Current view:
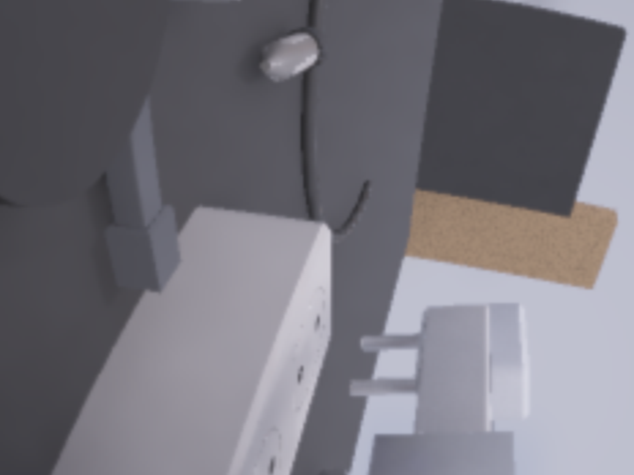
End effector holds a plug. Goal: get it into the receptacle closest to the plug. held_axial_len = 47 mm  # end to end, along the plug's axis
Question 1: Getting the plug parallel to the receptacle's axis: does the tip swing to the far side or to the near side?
Near side
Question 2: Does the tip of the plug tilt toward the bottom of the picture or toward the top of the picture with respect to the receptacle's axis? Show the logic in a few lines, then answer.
Tip at [357, 364]
30 mm back along its center line: [465, 360]
If it were straight, that would be at [464, 382]
The difference has a component of 21.7 px toward the top of the picture
At about 3.65 px/mm, that's 21.7 / 3.65 = 5.9 mm
Its back end leans asin(5.9 / 30) = 11° that way, so its tip points toward the bottom of the picture
Answer: Down
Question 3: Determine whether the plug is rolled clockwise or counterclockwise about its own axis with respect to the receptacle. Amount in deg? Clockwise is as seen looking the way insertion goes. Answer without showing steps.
Clockwise, 10 degrees
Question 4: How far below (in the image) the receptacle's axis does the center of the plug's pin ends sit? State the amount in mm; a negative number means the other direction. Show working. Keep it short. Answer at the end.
Tip at [357, 364], receptacle at [309, 347]
Gap along the axis ≈ 13.7 mm
Pushed straight in, it lands at [309, 356]
Its miss has a component of 8.6 px toward the bottom of the picture
Scale that way ≈ 3.63 px/mm
Offset = 8.6 / 3.63 = 2.4 mm
Answer: 2.4
